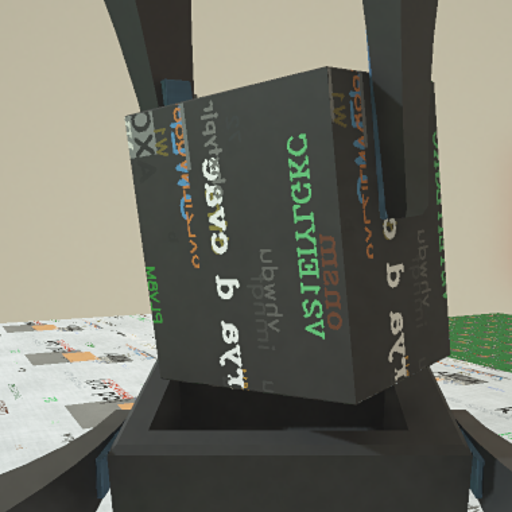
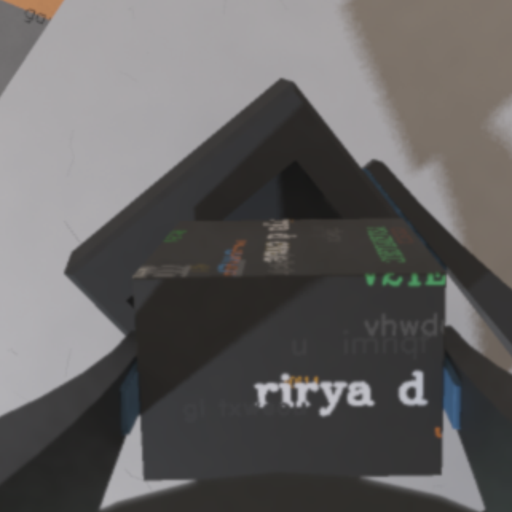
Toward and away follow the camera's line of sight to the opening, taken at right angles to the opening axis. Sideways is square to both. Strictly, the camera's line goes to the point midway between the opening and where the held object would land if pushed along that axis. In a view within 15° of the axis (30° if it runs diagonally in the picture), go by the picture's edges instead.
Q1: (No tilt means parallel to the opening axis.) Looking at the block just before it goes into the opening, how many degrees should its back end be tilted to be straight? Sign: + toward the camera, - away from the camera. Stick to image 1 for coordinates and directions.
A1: +8°

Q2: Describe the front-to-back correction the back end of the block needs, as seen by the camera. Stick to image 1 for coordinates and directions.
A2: Leaning toward the camera

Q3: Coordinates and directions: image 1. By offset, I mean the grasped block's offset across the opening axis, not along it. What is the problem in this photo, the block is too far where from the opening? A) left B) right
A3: B

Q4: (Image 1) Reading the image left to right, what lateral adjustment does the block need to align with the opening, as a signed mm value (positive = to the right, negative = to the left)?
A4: -5.4 mm

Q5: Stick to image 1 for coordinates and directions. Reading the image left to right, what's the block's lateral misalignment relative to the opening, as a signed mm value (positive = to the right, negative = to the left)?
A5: +5.4 mm

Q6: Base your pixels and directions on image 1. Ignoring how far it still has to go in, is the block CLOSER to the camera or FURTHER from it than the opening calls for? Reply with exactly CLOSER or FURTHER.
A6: CLOSER

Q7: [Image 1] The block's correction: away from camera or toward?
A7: Away from the camera.

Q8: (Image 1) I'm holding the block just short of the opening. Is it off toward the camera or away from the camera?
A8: It's off toward the camera.

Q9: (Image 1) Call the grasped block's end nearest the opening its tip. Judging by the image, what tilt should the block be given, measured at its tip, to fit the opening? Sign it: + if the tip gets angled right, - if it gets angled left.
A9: -6°

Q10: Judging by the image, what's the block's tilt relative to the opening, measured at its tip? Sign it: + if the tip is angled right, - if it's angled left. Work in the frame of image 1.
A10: 6°
